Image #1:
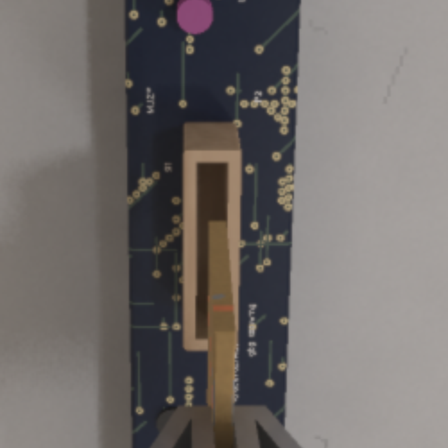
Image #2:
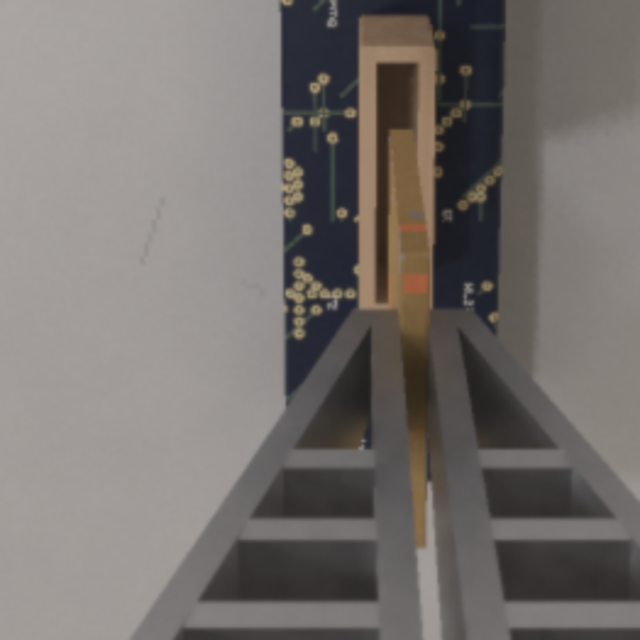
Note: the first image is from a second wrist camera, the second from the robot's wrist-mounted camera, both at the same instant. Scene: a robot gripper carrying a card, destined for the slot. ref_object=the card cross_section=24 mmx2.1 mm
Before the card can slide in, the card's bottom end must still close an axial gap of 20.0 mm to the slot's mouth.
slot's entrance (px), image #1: (211, 253)
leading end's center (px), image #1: (216, 312)
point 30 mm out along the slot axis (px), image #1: (217, 347)
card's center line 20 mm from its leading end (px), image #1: (220, 386)
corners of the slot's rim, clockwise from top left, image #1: (196, 162), (228, 162), (225, 339), (195, 339)
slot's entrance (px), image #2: (396, 185)
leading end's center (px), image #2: (400, 253)
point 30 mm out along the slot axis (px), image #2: (404, 294)
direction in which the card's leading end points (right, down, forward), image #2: [-0.01, -0.29, 0.96]
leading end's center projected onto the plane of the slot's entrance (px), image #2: (395, 185)
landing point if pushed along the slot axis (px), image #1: (212, 253)

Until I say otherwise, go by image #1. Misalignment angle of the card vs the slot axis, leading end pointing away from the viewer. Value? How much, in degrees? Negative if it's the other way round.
0
